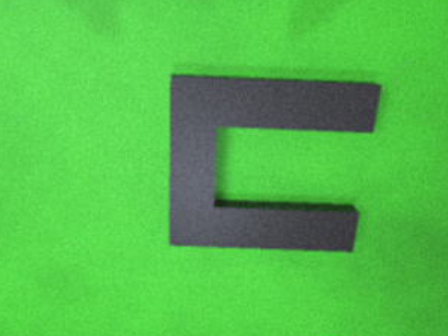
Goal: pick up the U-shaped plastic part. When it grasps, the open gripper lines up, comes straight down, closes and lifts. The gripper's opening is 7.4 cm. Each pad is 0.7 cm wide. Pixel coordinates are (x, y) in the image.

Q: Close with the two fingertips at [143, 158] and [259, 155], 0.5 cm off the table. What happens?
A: It's held firmly, and lifts cleanly.
